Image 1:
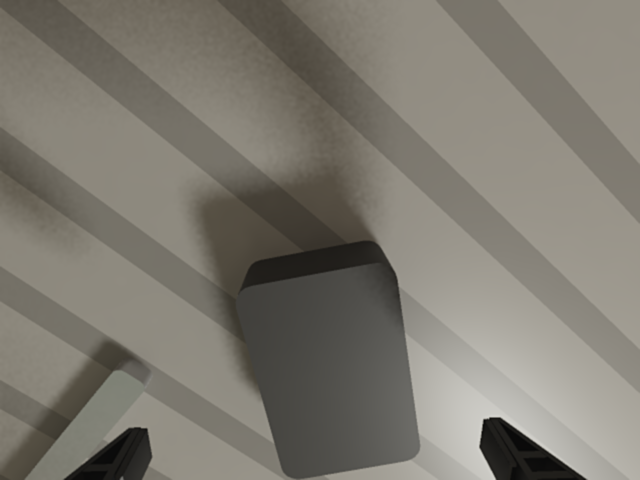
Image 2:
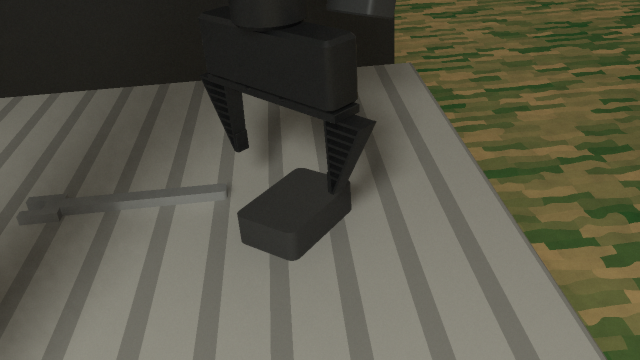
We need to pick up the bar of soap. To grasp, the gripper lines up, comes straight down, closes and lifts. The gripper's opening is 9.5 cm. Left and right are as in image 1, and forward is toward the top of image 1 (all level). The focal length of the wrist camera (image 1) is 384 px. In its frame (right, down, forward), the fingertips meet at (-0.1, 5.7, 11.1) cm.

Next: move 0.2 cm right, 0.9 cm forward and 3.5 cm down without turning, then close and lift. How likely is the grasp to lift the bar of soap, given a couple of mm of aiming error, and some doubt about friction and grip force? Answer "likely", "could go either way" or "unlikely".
likely
